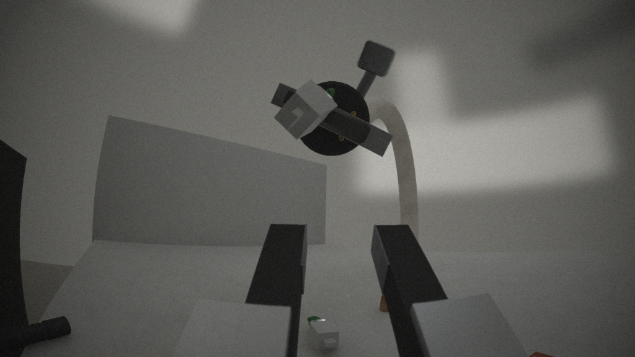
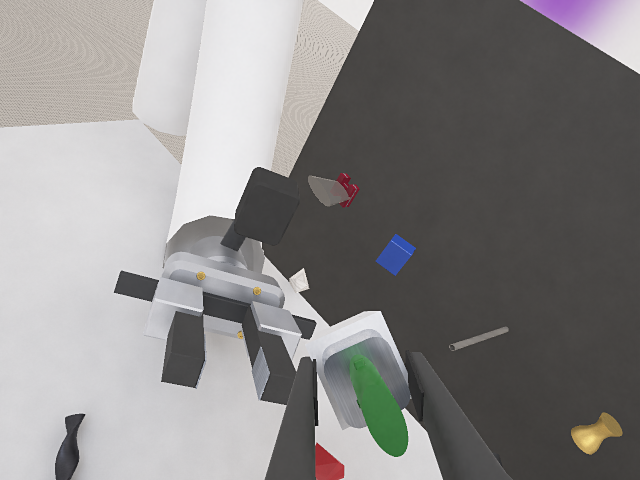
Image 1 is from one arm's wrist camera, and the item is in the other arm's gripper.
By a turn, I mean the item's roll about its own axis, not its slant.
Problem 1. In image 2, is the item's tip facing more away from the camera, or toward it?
Away

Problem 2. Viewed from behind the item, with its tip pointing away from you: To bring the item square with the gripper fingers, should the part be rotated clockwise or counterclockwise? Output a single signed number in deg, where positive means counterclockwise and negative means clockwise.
-21.4
